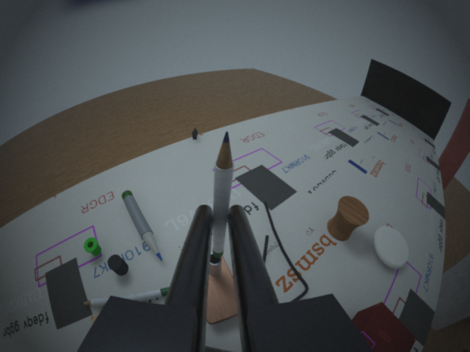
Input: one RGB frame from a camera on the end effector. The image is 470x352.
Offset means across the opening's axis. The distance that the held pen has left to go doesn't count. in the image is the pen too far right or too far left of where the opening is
too far right
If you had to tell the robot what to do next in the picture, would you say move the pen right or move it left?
I'd say move it left.
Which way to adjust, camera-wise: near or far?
Near.
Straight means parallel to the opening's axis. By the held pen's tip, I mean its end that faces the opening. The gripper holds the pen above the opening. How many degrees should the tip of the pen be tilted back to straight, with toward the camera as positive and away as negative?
+2°
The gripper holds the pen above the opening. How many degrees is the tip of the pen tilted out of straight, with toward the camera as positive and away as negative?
-2°
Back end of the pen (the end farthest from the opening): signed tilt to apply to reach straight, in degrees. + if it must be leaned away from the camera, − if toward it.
2°
